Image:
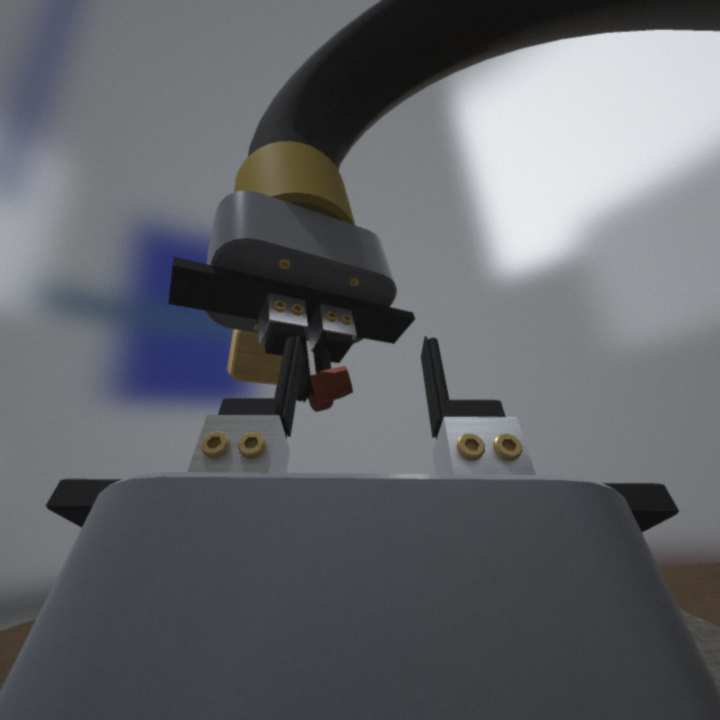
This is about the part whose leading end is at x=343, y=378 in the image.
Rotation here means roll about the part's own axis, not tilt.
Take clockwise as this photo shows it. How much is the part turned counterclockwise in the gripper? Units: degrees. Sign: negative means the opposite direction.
17
